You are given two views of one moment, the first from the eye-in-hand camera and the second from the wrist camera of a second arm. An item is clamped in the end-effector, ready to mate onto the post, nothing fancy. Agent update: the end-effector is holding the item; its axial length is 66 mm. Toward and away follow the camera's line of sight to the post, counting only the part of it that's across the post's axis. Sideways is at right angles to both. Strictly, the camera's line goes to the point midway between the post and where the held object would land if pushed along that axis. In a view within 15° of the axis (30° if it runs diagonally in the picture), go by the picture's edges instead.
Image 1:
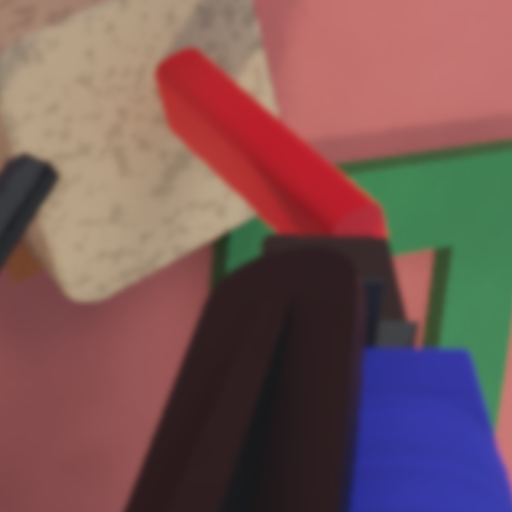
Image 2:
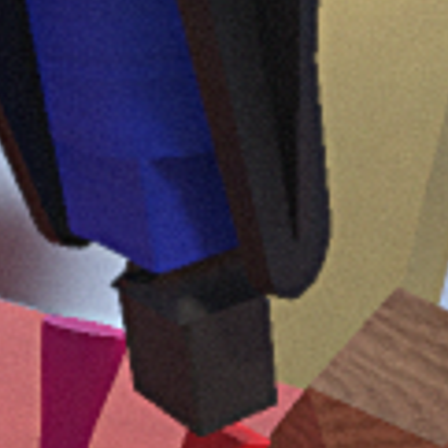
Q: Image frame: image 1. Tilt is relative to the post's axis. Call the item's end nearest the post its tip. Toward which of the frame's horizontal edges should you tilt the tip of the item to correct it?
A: Toward the bottom edge

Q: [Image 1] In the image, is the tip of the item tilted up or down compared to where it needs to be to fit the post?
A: up

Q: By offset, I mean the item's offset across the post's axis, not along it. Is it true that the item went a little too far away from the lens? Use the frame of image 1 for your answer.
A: No

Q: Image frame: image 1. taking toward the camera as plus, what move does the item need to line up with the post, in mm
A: -4.7 mm

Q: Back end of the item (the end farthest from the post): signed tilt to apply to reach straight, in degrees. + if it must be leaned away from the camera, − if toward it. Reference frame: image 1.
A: 22°

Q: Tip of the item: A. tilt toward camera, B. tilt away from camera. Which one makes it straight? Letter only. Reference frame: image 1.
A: A

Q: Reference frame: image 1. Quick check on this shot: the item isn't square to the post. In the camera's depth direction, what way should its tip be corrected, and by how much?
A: Toward the camera, 22°

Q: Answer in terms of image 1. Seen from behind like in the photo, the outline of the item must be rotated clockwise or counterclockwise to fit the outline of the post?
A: counterclockwise

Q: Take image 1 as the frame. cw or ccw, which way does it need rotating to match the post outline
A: ccw

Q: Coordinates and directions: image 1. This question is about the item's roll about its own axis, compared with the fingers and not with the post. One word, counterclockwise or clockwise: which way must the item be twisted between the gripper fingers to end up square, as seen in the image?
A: counterclockwise

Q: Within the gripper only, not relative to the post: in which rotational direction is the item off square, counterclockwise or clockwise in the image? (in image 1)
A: Clockwise

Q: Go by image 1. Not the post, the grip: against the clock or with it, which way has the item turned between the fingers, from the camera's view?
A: with

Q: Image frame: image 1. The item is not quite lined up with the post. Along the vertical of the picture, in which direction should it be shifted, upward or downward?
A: Upward

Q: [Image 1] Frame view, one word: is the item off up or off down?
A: down
